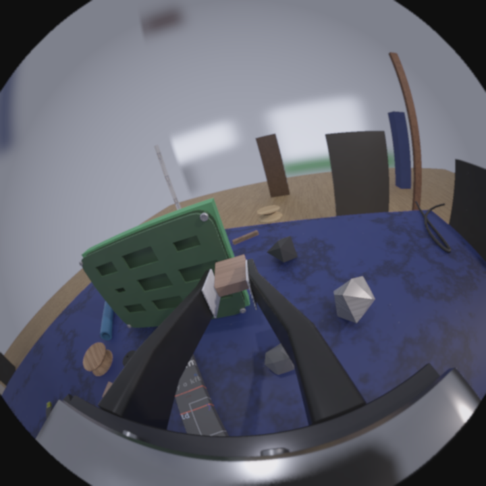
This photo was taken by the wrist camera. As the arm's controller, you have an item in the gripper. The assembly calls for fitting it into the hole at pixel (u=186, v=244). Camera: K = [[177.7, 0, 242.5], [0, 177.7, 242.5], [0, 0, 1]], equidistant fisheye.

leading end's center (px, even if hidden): (231, 263)
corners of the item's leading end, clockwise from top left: (216, 262), (243, 254), (246, 263), (220, 271)
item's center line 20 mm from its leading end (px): (232, 277)
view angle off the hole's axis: 31 deg
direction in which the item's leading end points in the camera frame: [-0.10, -0.41, 0.91]
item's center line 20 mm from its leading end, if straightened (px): (231, 278)
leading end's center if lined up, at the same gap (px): (181, 253)
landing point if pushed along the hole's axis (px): (231, 252)
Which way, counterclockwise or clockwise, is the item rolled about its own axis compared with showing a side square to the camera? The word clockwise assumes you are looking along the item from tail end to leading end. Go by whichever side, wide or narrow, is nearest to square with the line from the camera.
counterclockwise
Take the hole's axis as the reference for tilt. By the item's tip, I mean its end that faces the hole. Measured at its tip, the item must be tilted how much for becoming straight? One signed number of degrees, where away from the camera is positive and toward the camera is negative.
-3°
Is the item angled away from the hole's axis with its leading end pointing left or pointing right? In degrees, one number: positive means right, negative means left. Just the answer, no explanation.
-2
